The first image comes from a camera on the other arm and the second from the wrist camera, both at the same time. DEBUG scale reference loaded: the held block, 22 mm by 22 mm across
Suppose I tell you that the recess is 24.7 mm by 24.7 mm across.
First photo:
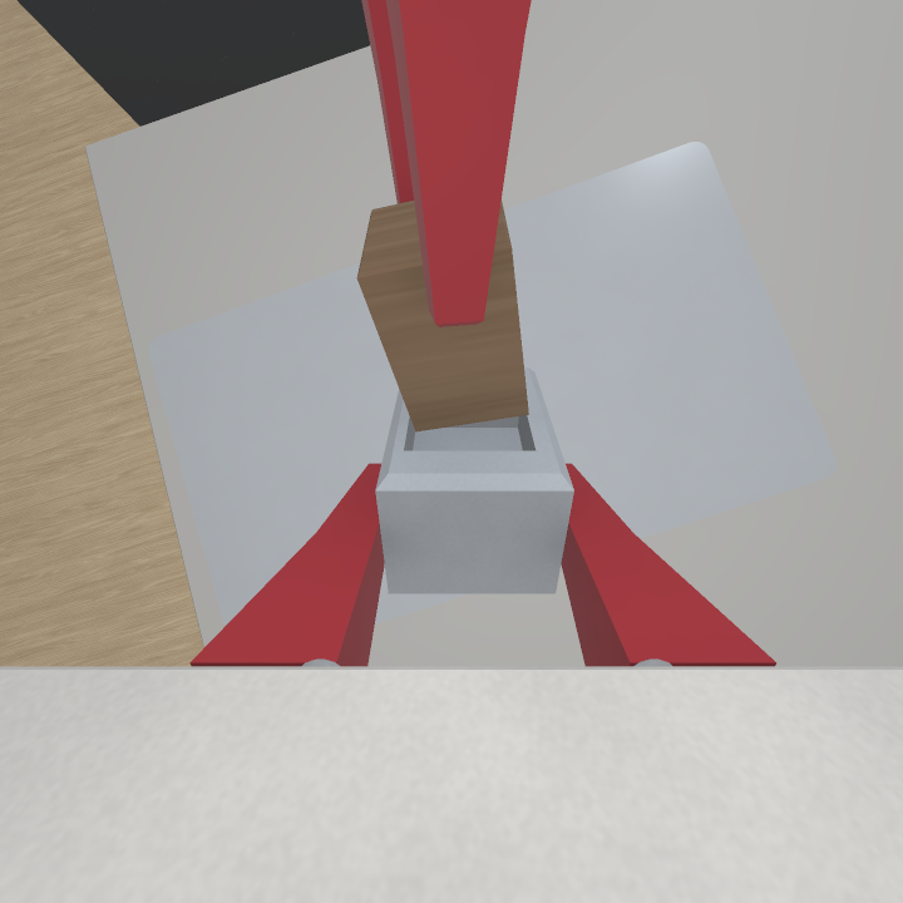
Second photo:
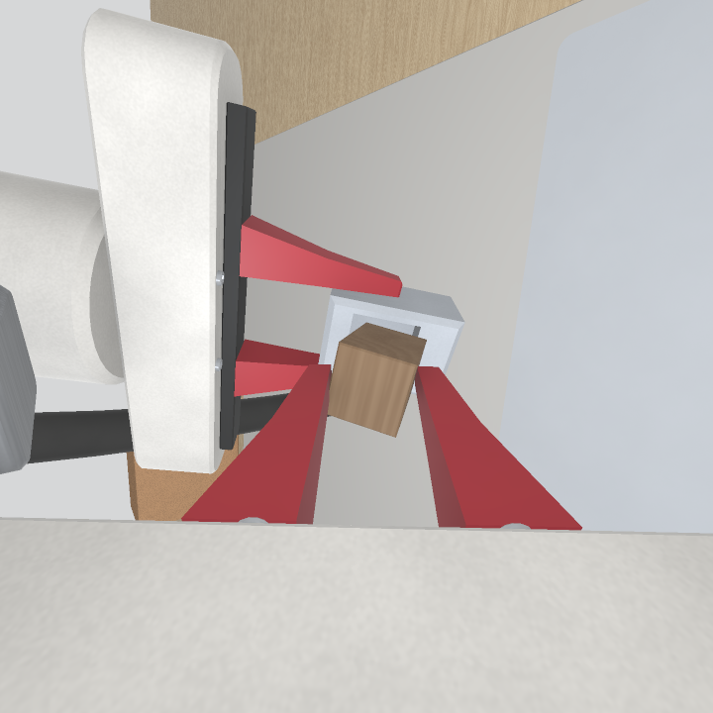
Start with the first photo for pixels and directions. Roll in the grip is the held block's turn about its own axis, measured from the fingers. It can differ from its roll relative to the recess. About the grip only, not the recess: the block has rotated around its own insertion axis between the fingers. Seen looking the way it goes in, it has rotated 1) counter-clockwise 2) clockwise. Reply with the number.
2
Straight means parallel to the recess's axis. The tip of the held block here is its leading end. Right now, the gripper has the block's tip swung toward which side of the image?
Right
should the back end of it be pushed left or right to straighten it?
right
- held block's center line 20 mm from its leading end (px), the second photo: [377, 376]
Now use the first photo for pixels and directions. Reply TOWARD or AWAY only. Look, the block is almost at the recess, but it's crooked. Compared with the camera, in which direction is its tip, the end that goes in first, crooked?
AWAY
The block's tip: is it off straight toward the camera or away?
Away, by 16°.
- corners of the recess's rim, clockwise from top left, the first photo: [413, 391], [521, 391], [536, 451], [403, 451]
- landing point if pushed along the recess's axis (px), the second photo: [388, 352]
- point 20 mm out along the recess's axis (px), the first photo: [470, 323]
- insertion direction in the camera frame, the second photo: [0.02, -0.49, 0.87]
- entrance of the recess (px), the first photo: [468, 418]
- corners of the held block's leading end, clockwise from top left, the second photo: [367, 323], [425, 340], [409, 394], [354, 377]
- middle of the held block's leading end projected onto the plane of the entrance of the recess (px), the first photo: [469, 410]
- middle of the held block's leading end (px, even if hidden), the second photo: [388, 359]
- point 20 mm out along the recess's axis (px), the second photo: [381, 379]
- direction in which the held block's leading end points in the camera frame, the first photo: [0.19, 0.63, 0.75]
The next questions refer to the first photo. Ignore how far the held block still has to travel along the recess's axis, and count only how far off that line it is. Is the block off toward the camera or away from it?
away
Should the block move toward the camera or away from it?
toward
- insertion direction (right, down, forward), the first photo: [0.00, 0.83, 0.56]
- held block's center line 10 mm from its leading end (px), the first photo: [460, 348]
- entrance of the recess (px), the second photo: [379, 350]
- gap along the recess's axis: 5.6 mm
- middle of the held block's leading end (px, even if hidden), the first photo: [469, 386]
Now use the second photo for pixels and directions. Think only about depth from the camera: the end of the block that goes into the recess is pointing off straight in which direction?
Away from the camera
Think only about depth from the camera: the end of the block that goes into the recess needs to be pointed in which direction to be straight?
Toward the camera
